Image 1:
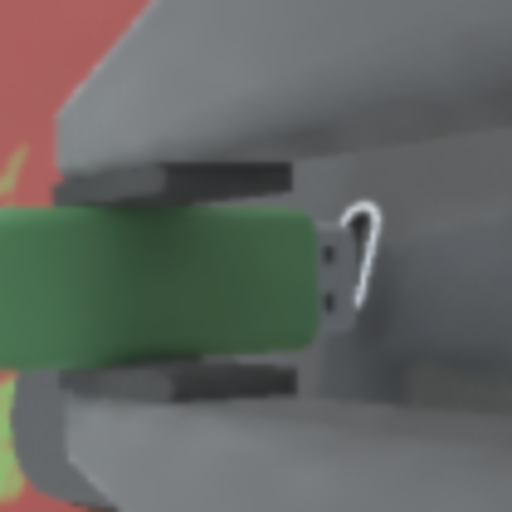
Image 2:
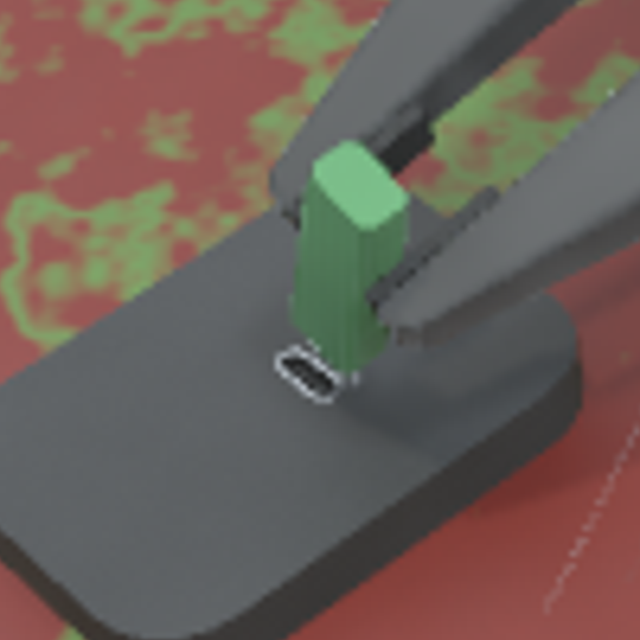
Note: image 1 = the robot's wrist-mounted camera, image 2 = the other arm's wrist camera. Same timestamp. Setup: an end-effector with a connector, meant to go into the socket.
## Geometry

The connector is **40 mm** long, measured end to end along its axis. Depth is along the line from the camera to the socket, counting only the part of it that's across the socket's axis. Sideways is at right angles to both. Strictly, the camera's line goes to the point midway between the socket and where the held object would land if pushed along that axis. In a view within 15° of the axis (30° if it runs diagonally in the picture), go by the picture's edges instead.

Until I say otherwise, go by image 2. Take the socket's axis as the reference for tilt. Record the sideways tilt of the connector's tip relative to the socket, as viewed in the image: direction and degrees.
Left, 9°

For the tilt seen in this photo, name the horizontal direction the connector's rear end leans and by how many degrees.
Right, 9°

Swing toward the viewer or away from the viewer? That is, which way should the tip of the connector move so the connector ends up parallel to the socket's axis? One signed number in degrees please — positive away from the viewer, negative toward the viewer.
-19

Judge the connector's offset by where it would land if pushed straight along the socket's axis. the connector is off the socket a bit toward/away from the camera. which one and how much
toward, 1.2 mm

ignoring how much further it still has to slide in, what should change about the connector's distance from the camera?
make it farther

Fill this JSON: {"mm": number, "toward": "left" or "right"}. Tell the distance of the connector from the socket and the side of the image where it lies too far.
{"mm": 3.2, "toward": "right"}

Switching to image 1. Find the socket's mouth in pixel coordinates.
[351, 260]

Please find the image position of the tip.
[345, 278]

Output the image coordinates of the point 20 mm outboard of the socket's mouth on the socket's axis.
[186, 162]

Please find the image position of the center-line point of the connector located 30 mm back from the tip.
[48, 288]

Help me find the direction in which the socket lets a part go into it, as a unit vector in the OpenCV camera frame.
[0.70, 0.29, 0.65]

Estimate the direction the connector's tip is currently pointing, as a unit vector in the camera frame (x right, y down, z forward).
[0.76, -0.08, 0.65]

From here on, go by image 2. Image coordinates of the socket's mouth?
[309, 375]

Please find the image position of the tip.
[334, 359]

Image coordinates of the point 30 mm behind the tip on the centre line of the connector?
[352, 230]

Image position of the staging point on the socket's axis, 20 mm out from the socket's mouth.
[279, 250]

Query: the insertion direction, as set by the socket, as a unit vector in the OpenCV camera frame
[0.08, 0.65, 0.75]

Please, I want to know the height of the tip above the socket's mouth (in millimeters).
2.8 mm

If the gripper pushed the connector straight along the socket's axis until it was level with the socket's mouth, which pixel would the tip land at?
[338, 376]

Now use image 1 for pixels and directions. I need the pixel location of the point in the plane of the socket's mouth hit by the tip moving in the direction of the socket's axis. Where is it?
[366, 290]

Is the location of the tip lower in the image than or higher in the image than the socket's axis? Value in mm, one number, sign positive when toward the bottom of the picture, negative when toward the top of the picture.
1.4

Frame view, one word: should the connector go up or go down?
up
